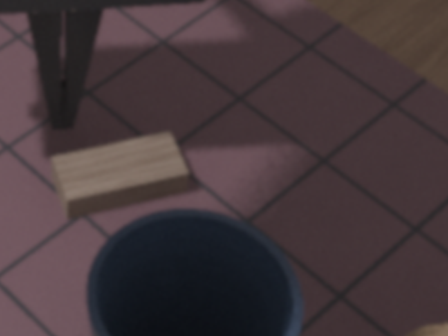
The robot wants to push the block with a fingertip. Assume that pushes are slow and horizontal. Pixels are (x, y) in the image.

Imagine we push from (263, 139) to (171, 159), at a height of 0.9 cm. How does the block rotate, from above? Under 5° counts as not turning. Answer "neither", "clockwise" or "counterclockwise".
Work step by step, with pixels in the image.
In the image, it goes mostly left.
The center of mass is at (119, 174).
The push's line passes through the center of mass.
Pushing left, through the center of mass, slides it with almost no turn.
Answer: neither
